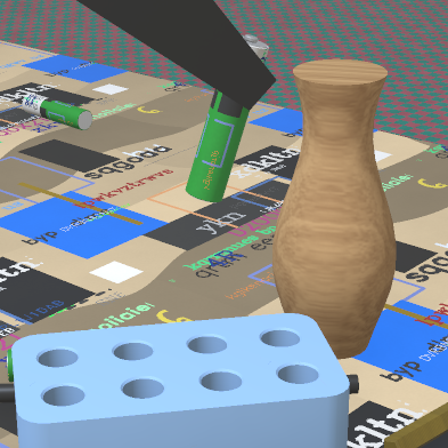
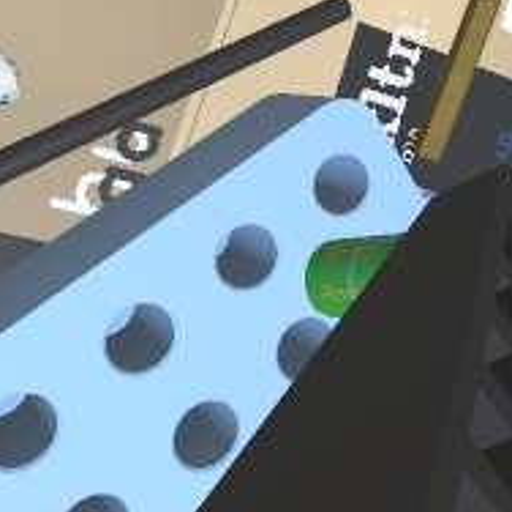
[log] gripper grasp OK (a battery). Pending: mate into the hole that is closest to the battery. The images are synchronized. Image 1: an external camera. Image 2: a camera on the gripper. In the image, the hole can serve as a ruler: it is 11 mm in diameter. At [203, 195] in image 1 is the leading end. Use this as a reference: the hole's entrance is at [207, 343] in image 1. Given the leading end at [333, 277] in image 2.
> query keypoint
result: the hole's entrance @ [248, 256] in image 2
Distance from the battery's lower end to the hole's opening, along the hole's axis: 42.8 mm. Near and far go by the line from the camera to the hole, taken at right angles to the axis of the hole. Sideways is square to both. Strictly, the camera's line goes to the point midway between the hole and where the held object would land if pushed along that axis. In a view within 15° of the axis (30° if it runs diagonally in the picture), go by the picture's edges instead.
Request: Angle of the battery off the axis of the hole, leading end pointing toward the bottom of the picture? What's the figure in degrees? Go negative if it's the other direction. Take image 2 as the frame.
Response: 15.3
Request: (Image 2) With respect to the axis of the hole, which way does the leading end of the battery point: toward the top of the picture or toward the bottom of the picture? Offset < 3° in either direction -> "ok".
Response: Down
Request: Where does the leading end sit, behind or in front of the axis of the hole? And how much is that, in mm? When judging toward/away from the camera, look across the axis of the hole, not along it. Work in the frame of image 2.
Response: In front, 4.1 mm
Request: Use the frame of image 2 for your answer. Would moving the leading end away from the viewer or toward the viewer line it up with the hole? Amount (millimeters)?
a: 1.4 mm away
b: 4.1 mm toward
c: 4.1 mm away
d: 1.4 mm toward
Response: c
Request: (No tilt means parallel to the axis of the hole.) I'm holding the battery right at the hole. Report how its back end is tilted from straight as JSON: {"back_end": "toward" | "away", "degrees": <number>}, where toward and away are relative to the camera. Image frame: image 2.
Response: {"back_end": "away", "degrees": 7.8}
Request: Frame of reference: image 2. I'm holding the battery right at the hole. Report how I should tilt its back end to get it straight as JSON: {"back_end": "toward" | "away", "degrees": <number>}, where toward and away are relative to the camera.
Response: {"back_end": "toward", "degrees": 7.8}
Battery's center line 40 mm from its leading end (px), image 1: [245, 55]
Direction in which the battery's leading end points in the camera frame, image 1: [-0.27, 0.91, 0.32]
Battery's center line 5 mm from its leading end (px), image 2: [356, 276]
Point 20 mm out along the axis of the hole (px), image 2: [290, 276]
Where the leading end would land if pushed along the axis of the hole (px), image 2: [234, 234]
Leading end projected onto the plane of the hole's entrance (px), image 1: [204, 335]
